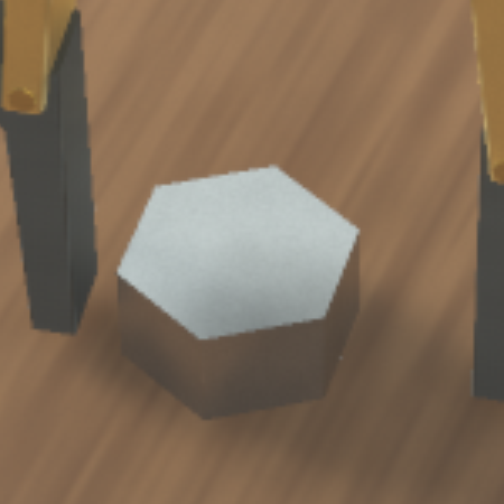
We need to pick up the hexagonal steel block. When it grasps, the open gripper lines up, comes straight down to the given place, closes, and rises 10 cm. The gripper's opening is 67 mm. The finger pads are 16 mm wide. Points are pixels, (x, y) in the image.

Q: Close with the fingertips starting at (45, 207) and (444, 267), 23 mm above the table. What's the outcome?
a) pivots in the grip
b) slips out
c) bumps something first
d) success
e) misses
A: e
